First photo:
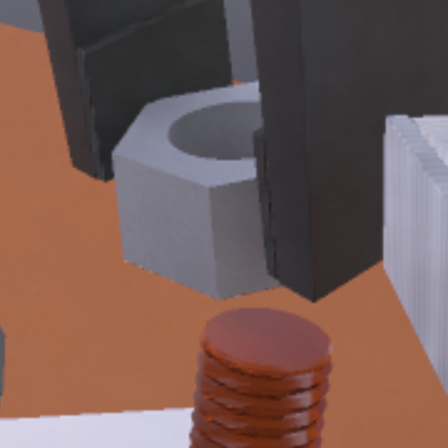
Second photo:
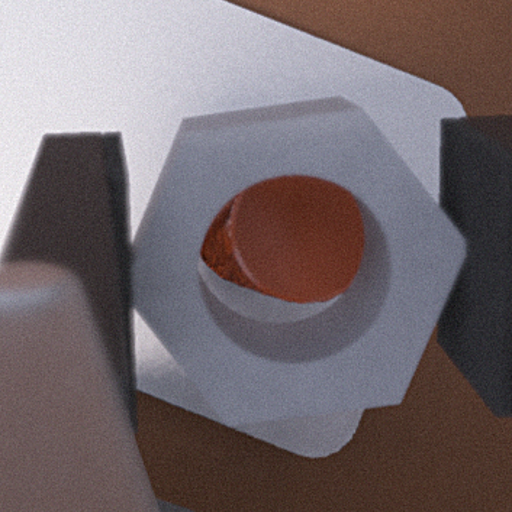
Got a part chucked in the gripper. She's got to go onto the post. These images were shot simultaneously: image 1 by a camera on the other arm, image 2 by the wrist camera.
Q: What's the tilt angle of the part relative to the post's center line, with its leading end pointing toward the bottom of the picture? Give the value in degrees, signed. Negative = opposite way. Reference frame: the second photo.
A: -10
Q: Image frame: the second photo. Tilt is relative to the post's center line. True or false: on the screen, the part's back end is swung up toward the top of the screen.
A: False
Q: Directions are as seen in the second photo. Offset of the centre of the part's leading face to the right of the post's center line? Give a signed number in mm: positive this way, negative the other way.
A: -4.3
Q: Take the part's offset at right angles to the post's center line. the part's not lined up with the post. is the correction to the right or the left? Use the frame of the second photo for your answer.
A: to the right
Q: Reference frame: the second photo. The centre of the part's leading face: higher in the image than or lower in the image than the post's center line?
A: lower
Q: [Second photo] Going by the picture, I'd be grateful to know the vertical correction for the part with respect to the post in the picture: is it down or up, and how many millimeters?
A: Up, 1.0 mm
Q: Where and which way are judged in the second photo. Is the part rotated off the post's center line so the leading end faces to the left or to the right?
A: right
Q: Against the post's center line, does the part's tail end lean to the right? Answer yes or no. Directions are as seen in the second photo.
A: no
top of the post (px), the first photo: (267, 335)
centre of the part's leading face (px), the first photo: (247, 236)
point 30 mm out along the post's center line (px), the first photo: (297, 90)
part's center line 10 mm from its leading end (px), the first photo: (241, 158)
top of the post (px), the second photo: (304, 228)
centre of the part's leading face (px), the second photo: (278, 239)
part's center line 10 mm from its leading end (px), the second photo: (289, 261)
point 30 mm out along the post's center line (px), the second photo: (366, 228)
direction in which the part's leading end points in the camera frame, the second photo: [0.03, -0.11, 0.99]
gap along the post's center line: 11.0 mm
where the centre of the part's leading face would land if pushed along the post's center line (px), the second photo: (262, 238)
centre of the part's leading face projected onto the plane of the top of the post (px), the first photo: (237, 322)
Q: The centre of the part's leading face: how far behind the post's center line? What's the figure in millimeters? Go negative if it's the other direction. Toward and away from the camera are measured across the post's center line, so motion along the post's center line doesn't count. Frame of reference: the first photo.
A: 2.5
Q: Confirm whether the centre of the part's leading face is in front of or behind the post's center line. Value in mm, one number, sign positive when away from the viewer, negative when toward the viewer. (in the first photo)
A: 2.5
